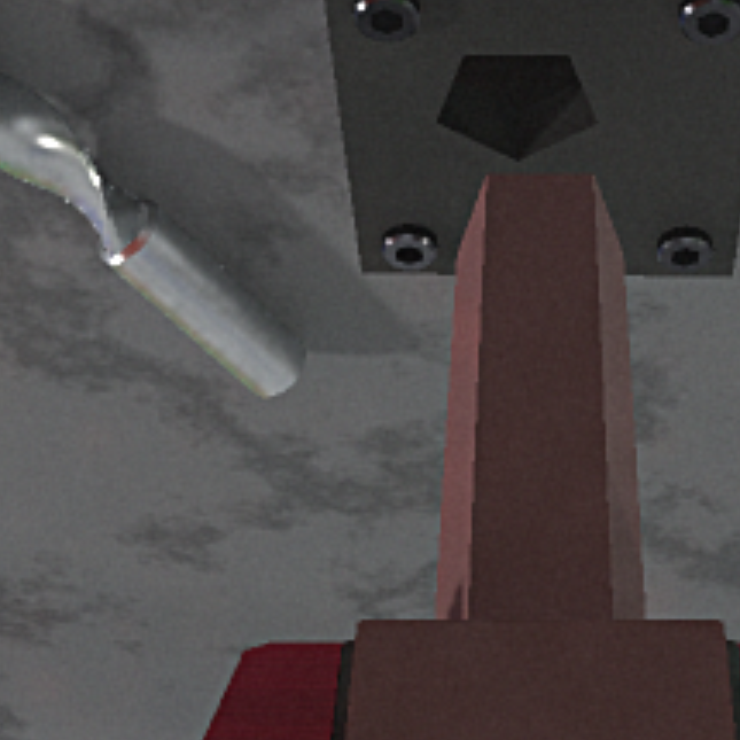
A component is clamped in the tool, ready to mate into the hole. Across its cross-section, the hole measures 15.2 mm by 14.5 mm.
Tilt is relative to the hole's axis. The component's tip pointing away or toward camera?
away

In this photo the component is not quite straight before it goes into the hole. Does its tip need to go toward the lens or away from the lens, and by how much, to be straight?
Toward the lens, 14.5°

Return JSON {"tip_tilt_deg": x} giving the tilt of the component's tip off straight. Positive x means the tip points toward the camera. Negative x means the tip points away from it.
{"tip_tilt_deg": -14.5}

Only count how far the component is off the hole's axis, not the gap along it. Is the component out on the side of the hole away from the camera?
Yes

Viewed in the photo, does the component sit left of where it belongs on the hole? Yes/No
No

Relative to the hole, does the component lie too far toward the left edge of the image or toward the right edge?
It lies too far toward the right edge.
